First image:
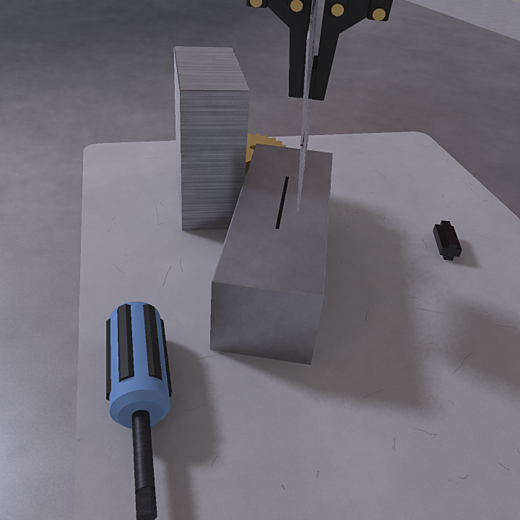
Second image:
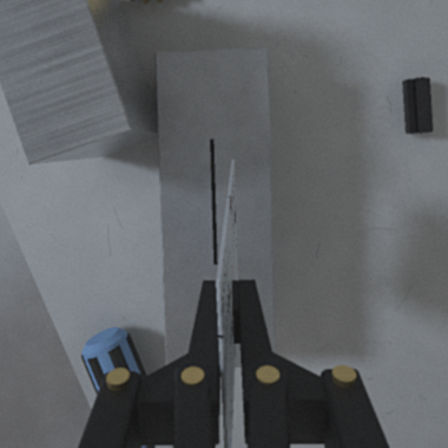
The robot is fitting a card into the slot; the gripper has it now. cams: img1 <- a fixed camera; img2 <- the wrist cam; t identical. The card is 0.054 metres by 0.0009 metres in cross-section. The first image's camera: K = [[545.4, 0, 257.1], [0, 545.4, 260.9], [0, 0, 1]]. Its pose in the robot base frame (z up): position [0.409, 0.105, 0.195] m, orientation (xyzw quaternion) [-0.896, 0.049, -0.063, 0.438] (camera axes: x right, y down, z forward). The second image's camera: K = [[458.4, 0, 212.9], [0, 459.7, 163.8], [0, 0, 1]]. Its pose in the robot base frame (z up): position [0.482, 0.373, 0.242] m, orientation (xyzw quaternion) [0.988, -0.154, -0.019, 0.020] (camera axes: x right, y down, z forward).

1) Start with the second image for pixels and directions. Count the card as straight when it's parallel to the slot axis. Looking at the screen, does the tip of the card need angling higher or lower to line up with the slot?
Lower
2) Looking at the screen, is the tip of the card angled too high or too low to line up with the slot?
Too high
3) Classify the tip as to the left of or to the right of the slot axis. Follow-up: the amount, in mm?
right, 9 mm
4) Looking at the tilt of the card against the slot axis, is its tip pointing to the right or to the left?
right
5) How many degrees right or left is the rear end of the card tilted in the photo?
2° left.
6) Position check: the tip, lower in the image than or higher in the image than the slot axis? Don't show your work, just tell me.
lower
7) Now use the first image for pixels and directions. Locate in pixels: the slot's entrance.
(282,200)
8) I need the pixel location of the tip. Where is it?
(302,173)
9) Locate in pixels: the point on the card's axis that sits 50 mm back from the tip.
(308,86)
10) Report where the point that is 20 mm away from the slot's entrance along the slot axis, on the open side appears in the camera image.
(286,167)
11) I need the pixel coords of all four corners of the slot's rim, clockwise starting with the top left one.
(285,176), (288,177), (279,228), (275,228)
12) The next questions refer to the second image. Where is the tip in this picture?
(235,226)
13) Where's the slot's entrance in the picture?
(213,202)
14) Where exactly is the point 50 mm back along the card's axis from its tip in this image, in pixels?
(230,298)
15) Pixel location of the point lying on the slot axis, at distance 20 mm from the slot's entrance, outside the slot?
(212,208)
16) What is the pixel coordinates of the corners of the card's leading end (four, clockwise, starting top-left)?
(232,162), (234,162), (238,284), (236,284)
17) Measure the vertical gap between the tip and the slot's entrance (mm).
21 mm
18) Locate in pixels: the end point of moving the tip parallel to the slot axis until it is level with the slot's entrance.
(234,217)
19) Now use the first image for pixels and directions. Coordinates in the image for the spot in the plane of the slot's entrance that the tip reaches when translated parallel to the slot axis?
(298,209)
